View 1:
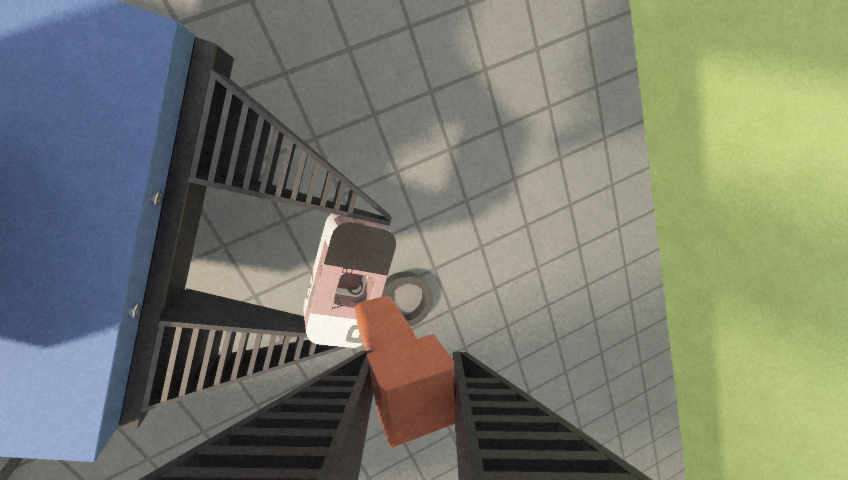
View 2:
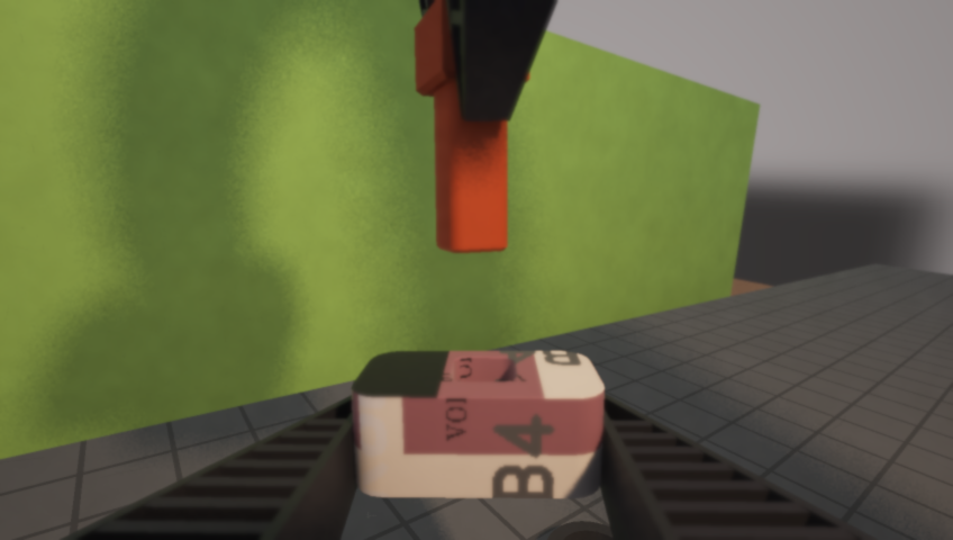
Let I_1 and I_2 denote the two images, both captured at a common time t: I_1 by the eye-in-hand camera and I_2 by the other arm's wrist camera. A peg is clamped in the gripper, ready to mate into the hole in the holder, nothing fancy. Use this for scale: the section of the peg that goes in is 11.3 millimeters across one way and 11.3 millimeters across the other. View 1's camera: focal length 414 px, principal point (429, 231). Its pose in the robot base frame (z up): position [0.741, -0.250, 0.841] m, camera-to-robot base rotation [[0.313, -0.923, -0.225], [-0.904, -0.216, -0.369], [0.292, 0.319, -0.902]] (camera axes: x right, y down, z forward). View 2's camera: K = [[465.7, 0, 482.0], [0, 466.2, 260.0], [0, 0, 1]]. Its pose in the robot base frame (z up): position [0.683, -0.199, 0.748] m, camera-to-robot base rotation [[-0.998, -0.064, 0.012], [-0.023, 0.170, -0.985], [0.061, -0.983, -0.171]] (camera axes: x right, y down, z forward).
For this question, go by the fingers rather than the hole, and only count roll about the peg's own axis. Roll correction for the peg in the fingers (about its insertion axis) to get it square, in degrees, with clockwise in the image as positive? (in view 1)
8°
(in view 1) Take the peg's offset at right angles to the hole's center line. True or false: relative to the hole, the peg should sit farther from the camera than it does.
True
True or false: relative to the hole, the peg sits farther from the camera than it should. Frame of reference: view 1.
False
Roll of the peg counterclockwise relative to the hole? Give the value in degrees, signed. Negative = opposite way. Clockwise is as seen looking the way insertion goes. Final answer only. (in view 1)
25
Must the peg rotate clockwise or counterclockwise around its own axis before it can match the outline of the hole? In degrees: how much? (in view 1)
clockwise, 25 degrees
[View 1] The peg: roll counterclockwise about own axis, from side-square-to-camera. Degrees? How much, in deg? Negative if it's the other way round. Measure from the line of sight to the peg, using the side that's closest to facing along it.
-16
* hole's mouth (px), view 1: (354, 291)
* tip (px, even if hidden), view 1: (375, 315)
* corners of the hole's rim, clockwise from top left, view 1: (341, 271), (376, 277), (367, 309), (332, 304)
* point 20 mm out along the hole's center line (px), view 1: (365, 317)
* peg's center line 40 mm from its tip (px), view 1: (420, 401)
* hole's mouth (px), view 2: (483, 368)
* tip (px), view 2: (471, 249)
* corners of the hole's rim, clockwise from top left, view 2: (454, 356), (514, 357), (517, 381), (449, 381)
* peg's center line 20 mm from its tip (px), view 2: (470, 140)
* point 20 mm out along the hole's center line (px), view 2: (483, 265)
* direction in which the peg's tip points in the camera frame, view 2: [0.00, 0.99, 0.13]
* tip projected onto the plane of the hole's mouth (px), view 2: (472, 365)
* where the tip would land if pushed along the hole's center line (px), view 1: (361, 285)
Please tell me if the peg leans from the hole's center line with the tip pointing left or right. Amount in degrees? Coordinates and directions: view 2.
0 degrees
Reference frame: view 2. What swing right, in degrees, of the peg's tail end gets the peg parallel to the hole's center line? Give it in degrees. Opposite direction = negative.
0
